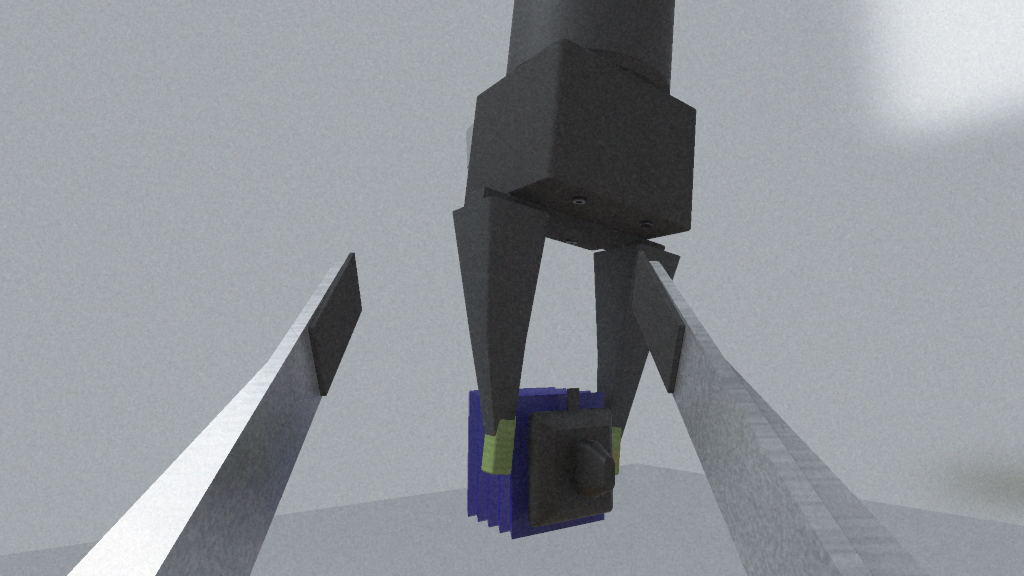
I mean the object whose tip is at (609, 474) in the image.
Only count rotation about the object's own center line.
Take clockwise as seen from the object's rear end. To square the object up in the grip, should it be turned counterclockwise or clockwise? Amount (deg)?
7° counterclockwise

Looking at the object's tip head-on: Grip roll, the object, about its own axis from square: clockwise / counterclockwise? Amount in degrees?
7° counterclockwise
